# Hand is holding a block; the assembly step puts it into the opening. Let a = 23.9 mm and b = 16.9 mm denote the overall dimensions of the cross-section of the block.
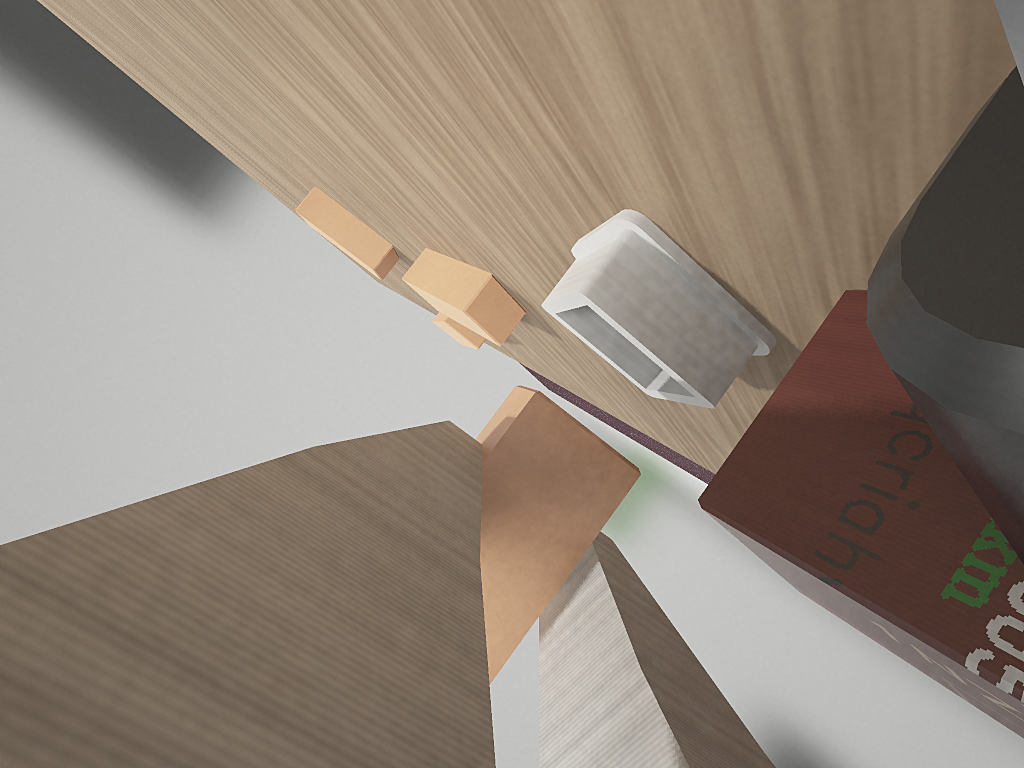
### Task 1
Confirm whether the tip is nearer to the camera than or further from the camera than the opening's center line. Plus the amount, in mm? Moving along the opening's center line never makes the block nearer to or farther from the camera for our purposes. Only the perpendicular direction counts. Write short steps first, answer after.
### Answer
Tip at (576, 424), opening at (620, 352)
Gap along the axis ≈ 15.8 mm
Pushed straight in, it lands at (625, 357)
Its miss has a component of 0.6 px further from the camera
Scale that way ≈ 1.33 px/mm
Offset = 0.6 / 1.33 = 0.5 mm
Answer: 0.5 mm further
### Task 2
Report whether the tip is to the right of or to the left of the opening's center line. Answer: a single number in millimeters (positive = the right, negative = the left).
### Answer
1.3
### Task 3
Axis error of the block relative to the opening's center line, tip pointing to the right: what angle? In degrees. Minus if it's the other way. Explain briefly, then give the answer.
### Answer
Tip at (576, 424)
20 mm back along its center line: (511, 511)
If it were straight, that would be at (511, 511)
The difference has a component of 0.0 px to the left
At about 5.52 px/mm, that's 0.0 / 5.52 = 0.0 mm
Its tail end leans asin(0.0 / 20) = 0° that way
Answer: 0
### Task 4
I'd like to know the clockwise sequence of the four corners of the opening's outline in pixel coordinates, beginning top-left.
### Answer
(554, 313), (587, 305), (695, 397), (645, 389)
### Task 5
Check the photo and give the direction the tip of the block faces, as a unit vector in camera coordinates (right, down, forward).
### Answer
[0.60, -0.80, 0.07]
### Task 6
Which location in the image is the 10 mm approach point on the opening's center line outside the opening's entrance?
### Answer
(588, 394)
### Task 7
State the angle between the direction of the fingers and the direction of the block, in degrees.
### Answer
73
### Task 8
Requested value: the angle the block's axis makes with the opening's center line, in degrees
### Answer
0
